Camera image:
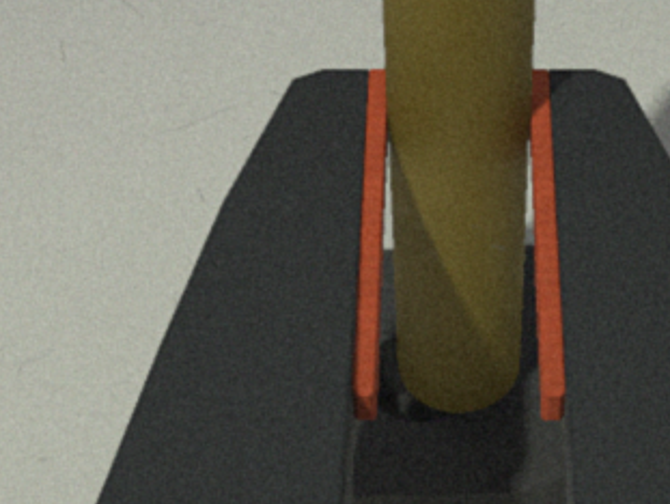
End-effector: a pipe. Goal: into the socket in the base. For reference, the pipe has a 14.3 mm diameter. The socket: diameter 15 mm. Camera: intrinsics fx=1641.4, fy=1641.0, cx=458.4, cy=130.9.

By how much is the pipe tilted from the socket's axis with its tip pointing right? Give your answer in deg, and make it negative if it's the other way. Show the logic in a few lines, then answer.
Tip at [458, 361]
50 mm back along its center line: [458, 51]
If it were straight, that would be at [404, 31]
The difference has a component of 49.2 px right
At about 10.36 px/mm, that's 49.2 / 10.36 = 4.7 mm
Its upper end leans asin(4.7 / 50) = 5° that way, so its tip points left
So: -5

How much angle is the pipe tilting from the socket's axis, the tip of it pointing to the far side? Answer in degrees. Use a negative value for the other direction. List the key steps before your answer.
Tip at [458, 361]
50 mm back along its center line: [458, 51]
If it were straight, that would be at [404, 31]
The difference has a component of 25.3 px to the near side
At about 6.51 px/mm, that's 25.3 / 6.51 = 3.9 mm
Its upper end leans asin(3.9 / 50) = 4° that way, so its tip points to the far side
So: 4

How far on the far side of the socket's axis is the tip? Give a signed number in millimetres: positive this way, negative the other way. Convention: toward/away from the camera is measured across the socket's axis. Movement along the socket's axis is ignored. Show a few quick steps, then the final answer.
Tip at [458, 361], socket at [425, 368]
Gap along the axis ≈ 3.5 mm
Pushed straight in, it lands at [461, 380]
Its miss has a component of 17.8 px to the near side
Scale that way ≈ 6.5 px/mm
Offset = 17.8 / 6.5 = 2.7 mm
So: -2.7

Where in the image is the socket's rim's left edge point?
[364, 379]

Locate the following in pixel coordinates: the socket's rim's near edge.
[434, 417]

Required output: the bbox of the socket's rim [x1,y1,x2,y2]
[364, 321, 487, 418]

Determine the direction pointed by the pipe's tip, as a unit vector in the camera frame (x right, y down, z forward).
[0.00, 0.69, 0.72]

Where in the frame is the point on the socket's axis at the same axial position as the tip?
[422, 350]
